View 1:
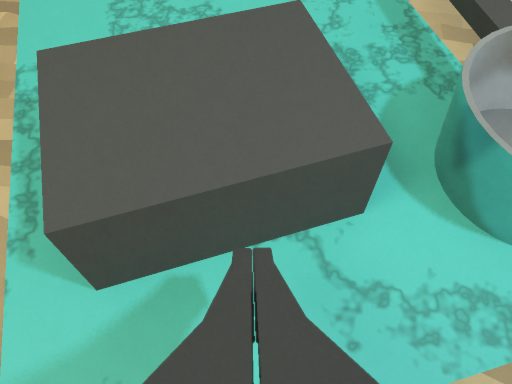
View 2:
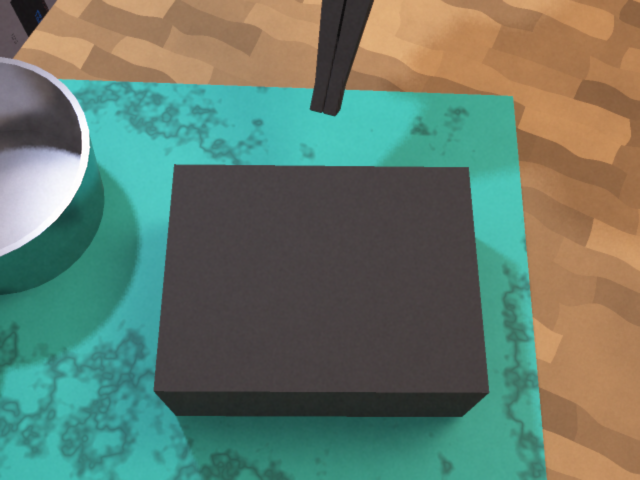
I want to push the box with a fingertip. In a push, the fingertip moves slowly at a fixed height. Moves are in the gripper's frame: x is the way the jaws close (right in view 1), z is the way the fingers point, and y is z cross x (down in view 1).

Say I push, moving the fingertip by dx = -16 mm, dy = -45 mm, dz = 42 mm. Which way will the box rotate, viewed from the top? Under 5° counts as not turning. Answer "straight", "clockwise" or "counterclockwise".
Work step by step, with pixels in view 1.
The push goes from [252, 268] to [215, 148].
In view 1, it goes mostly up.
The center of mass is at [205, 134]. Projected to the push's height, it's at [199, 99].
The push's line passes through the center of mass.
Pushing up, through the center of mass, slides it with almost no turn.
Answer: straight
